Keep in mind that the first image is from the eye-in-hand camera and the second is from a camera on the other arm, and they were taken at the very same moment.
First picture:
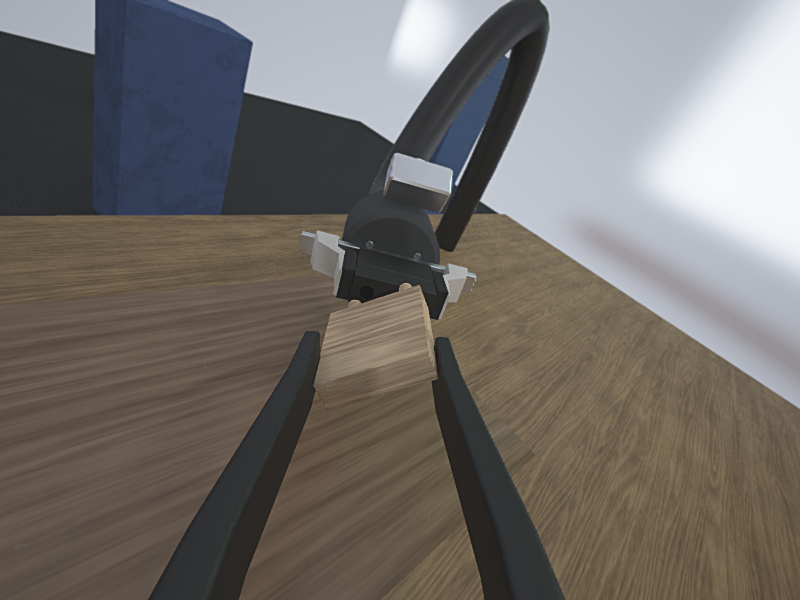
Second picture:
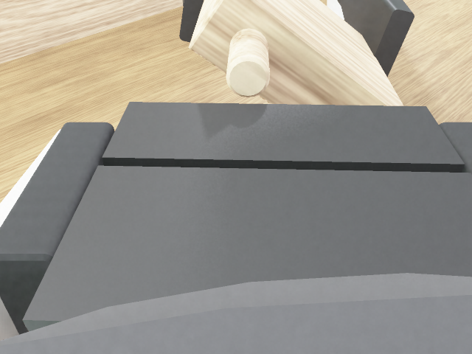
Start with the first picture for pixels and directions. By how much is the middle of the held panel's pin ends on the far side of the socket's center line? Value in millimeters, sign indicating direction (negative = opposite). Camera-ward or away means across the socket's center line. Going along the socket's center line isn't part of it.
-3.9

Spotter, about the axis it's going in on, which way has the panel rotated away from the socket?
Counterclockwise

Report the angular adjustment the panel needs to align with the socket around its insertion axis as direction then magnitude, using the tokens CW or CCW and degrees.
CW 36

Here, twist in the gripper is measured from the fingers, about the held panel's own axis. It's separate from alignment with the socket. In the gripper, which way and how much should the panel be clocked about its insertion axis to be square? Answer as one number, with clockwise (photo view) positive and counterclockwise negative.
24°

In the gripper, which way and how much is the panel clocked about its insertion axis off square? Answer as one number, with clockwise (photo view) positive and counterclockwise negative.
-24°

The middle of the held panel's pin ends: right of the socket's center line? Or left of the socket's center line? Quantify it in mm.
left, 6.8 mm

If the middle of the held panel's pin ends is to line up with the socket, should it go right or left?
right

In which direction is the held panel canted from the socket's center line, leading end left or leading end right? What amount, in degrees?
0°
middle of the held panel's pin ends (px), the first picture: (380, 296)
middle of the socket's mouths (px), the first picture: (392, 298)
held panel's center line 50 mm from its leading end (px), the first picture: (377, 349)
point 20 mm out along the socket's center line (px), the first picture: (392, 316)
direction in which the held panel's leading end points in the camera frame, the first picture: [-0.03, -0.49, 0.87]
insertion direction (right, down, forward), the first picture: [-0.03, -0.49, 0.87]
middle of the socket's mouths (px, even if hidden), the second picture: (273, 150)
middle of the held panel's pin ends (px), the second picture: (314, 125)
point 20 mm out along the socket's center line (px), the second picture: (270, 98)
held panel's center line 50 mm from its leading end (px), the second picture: (294, 32)
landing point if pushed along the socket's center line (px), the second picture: (318, 140)
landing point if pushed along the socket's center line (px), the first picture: (380, 292)
